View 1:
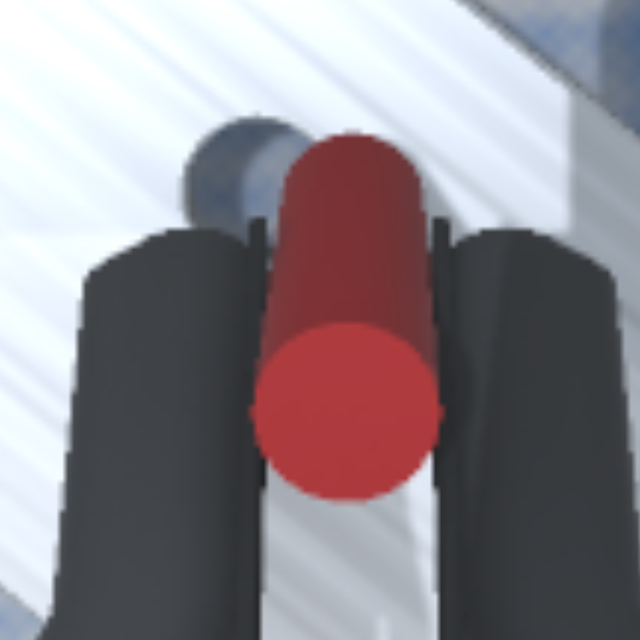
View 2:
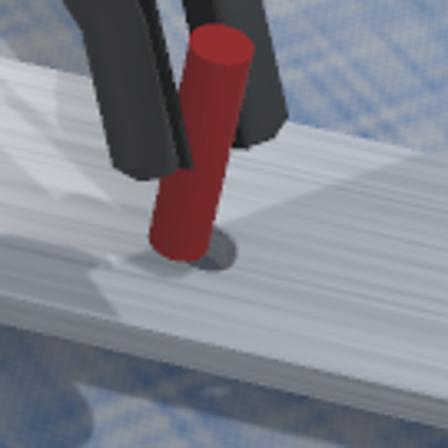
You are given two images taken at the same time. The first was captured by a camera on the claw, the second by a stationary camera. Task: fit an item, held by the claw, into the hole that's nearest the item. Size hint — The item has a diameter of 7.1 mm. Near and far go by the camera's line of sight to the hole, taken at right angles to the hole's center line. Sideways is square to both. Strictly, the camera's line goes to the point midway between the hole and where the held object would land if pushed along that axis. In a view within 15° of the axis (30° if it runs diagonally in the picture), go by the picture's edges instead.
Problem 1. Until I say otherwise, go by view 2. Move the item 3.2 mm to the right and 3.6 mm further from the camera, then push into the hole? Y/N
No. Swing the item's back end 5° to the right and 5° nearer to the camera, pivoting on its leading end. Then make that move, and guide it straight in.
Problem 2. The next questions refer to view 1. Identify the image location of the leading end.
(352, 202)
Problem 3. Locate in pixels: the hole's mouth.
(257, 192)
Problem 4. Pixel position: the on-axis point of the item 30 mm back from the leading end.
(346, 409)
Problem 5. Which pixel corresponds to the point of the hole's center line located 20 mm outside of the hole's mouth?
(241, 262)
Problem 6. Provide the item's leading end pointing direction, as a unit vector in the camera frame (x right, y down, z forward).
[0.01, -0.11, 0.99]
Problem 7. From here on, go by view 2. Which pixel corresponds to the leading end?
(178, 240)
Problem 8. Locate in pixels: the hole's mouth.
(205, 245)
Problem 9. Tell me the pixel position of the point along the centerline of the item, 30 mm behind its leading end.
(221, 46)
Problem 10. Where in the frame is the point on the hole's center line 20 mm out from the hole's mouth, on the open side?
(244, 134)
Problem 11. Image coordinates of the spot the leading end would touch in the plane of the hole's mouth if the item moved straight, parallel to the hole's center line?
(172, 257)
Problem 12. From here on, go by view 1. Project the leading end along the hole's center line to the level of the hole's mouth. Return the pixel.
(352, 192)
